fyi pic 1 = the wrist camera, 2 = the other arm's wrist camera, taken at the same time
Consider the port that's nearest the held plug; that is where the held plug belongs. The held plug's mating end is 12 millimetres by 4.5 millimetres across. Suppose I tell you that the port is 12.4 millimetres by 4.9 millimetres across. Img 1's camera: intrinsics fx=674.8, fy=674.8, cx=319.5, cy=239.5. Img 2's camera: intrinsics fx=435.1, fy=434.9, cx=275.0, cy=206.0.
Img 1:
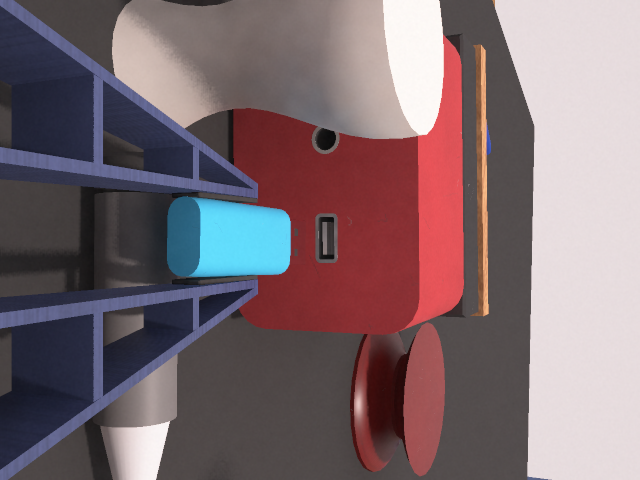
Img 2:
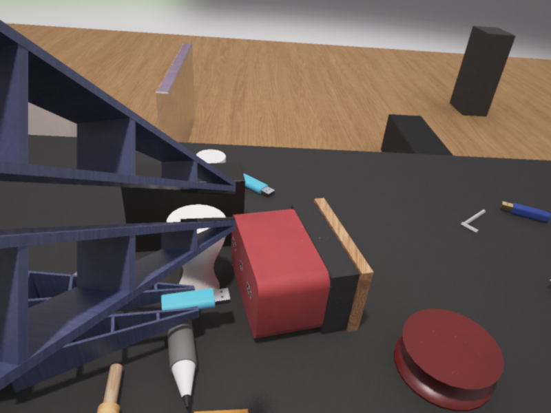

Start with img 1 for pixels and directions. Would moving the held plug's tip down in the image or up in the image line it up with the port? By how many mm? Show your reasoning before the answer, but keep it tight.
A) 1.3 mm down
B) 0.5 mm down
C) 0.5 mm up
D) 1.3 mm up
Leading end at (298, 242), port at (326, 238)
Gap along the axis ≈ 15.8 mm
Pushed straight in, it lands at (322, 242)
Its miss has a component of 4.4 px down in the image
Scale that way ≈ 3.41 px/mm
Offset = 4.4 / 3.41 = 1.3 mm
Answer: D

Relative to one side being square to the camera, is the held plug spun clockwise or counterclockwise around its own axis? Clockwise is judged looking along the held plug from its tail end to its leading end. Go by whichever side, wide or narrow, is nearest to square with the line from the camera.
counterclockwise

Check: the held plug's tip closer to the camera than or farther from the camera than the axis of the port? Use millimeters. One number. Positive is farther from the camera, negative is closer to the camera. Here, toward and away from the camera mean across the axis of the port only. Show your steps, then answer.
Img 1: leading end at (298, 242), port at (326, 238)
Img 2: leading end at (229, 295), port at (248, 290)
Let g be the gap along the axis, d the offset away from img 1's camera, and s the offset downward in img 1
s ≈ 1.3 mm
In img 1 it looks 7.5 mm out along the axis: 0.41 g + 0.91 d - 0.01 s = 7.5
In img 2 it looks 15.5 mm out along the axis: 0.98 g + 0.13 d - 0.13 s = 15.5
Solving: g = 15.8 mm, d = 1.1 mm
Answer: 1.1

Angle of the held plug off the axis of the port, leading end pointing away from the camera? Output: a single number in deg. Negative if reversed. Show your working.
If it were straight, the held plug would be seen about 26° from end-on
It's seen about 28° from end-on
Its tail end leans 28 - 26 = 2° farther from the camera, so its leading end points closer to the camera
Answer: -2

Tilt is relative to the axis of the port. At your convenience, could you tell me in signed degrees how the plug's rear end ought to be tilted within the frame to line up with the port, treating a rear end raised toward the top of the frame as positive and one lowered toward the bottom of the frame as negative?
-2°

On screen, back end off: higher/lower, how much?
Higher, 2°
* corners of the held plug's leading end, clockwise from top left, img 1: (291, 221), (306, 220), (305, 265), (291, 264)
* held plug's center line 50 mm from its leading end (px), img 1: (184, 236)
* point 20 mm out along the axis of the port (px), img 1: (295, 238)
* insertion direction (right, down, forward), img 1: [0.42, 0.00, 0.91]
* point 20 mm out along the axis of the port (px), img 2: (223, 293)
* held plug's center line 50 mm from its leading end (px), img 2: (162, 304)
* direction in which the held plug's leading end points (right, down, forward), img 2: [0.97, -0.10, 0.23]
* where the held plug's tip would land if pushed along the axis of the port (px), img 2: (249, 292)

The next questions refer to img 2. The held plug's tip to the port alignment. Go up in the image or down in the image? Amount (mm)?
up, 1.8 mm

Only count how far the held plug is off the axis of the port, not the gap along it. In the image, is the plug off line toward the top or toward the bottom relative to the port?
Toward the bottom
